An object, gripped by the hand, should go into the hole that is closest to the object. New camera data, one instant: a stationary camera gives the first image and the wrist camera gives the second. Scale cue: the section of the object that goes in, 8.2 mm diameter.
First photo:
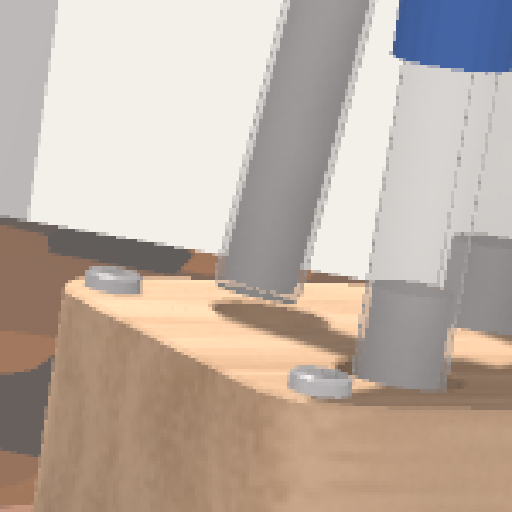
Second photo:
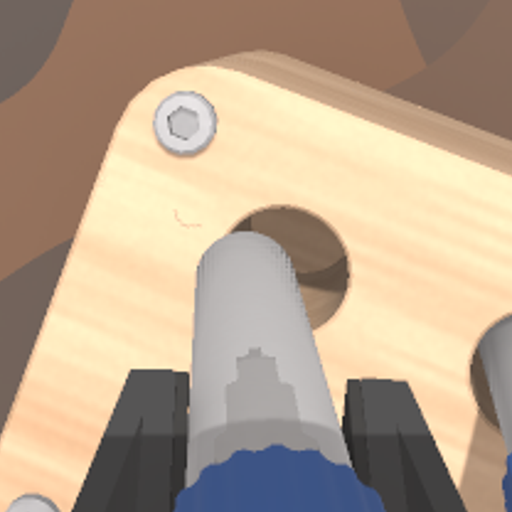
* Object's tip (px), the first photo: [255, 293]
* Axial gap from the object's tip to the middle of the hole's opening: 2.1 mm
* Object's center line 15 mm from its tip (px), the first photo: [295, 136]
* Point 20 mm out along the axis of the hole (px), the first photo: [304, 103]
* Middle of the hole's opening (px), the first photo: [271, 313]
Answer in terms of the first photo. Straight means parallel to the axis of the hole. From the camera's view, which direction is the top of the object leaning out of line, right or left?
Right
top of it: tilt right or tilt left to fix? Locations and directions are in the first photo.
left
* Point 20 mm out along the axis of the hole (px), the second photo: [261, 323]
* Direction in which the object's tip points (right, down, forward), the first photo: [-0.21, 0.96, 0.18]
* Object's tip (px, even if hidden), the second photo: [244, 278]
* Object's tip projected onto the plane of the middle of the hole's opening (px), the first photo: [252, 315]
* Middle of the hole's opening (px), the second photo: [282, 273]
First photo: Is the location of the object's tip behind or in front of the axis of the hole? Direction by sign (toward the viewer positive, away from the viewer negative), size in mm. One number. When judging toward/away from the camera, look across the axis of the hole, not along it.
2.4
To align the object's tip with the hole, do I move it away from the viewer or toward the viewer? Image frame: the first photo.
Away
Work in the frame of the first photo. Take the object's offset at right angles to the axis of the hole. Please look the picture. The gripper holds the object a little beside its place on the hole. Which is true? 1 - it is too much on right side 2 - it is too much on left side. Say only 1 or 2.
2
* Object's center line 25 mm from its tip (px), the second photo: [254, 356]
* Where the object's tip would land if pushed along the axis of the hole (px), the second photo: [247, 273]
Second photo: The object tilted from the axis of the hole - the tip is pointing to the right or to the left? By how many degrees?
7 degrees left
